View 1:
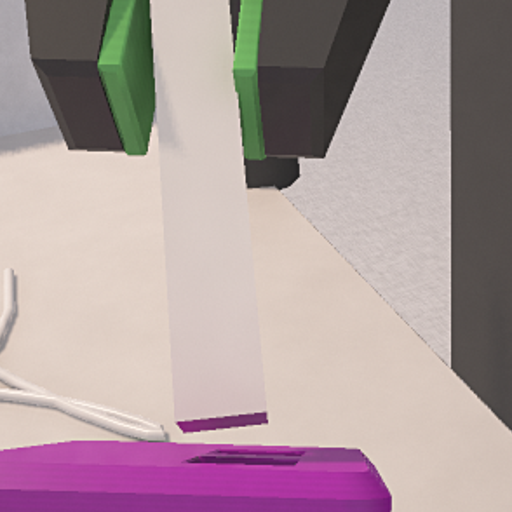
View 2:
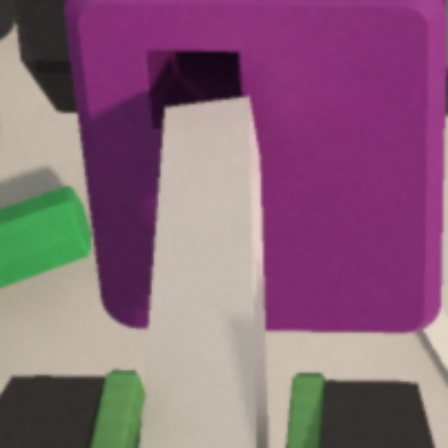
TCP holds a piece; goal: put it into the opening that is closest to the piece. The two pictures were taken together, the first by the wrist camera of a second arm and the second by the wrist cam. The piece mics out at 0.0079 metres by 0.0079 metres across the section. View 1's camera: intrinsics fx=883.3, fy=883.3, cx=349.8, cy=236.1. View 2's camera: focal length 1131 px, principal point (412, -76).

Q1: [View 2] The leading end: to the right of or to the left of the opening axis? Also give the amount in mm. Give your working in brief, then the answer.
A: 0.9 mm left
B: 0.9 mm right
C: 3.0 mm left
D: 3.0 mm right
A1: Leading end at (213, 133), opening at (194, 92)
Gap along the axis ≈ 3.1 mm
Pushed straight in, it lands at (219, 116)
Its miss has a component of 30.9 px right
Scale that way ≈ 10.27 px/mm
Offset = 30.9 / 10.27 = 3.0 mm
Answer: D

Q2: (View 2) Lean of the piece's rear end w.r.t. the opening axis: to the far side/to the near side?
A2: far side

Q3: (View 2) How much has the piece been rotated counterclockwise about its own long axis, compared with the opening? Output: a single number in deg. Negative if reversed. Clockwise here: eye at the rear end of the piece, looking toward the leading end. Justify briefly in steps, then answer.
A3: Across its leading end, its midline runs from (172, 139) to (254, 128)
Matched to the opening, that would run from (171, 136) to (254, 130)
So it's rolled about 4° counterclockwise
Answer: 4

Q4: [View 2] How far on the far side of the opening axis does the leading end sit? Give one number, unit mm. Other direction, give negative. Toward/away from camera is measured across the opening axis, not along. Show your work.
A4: View 2: leading end at (213, 133), opening at (194, 92)
View 1: leading end at (223, 422), opening at (243, 460)
Let g be the gap along the axis, d the offset away from view 2's camera, and s the offset to the right in view 2
s ≈ 3.0 mm
In view 2 it looks 3.1 mm out along the axis: 0.55 g + 0.84 d - 0.02 s = 3.1
In view 1 it looks 3.3 mm out along the axis: 1.0 g + 0.06 d + 0.03 s = 3.3
Solving: g = 3.1 mm, d = 1.7 mm
Answer: 1.7

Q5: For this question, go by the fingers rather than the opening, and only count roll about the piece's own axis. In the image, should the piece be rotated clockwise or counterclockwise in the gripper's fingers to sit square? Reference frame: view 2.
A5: clockwise

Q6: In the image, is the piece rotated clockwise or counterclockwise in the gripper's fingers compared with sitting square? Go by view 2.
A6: counterclockwise

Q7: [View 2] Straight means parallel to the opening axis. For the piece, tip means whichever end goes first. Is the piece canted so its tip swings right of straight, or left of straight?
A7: Left

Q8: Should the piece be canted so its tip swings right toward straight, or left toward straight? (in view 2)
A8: Right
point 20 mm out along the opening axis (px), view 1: (255, 233)
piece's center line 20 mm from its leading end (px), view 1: (208, 215)
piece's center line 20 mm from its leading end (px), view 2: (210, 297)
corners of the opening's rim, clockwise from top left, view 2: (144, 51), (238, 52), (242, 131), (152, 130)
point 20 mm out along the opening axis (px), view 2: (147, 221)
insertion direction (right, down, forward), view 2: [0.01, -0.39, 0.92]
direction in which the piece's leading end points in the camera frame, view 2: [-0.14, -0.51, 0.85]
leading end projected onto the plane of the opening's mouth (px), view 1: (221, 458)

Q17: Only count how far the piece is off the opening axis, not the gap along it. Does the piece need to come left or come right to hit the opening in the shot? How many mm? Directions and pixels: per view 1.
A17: Right, 1.9 mm

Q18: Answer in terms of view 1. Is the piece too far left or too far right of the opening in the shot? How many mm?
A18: Left, 1.9 mm
